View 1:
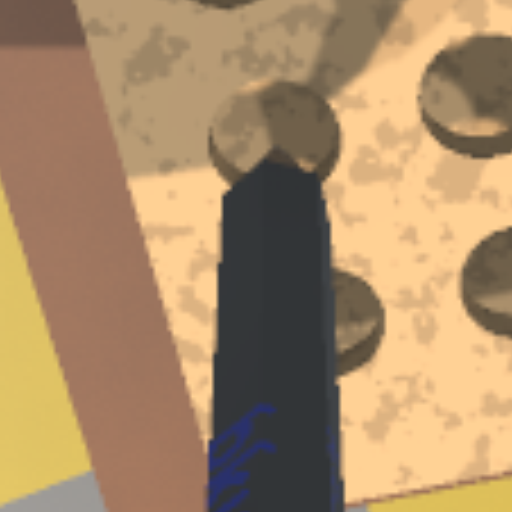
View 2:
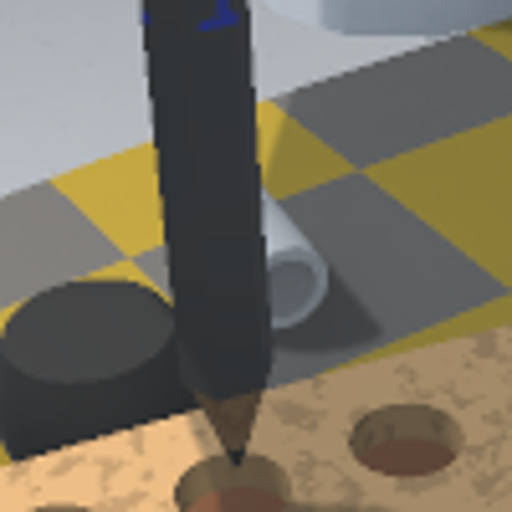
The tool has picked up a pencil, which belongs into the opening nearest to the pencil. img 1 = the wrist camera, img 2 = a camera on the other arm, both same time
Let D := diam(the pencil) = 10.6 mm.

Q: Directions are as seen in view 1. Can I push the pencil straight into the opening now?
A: Yes. It's lined up and straight, so push it straight in.
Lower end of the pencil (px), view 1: (276, 151)
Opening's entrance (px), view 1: (274, 141)
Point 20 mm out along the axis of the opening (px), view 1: (274, 230)
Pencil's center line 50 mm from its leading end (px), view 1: (276, 414)
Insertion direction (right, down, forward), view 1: [0.00, -0.46, 0.89]
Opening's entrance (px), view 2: (232, 490)
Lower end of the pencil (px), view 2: (237, 463)
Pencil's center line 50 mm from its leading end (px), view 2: (200, 73)
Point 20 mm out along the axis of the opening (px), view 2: (217, 351)
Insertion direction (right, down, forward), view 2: [-0.02, 0.68, 0.73]
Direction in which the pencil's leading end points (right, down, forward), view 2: [-0.02, 0.68, 0.73]
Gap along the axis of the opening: 4.1 mm
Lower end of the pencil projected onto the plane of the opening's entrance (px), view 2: (240, 490)
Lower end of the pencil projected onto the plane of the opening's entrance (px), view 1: (276, 133)
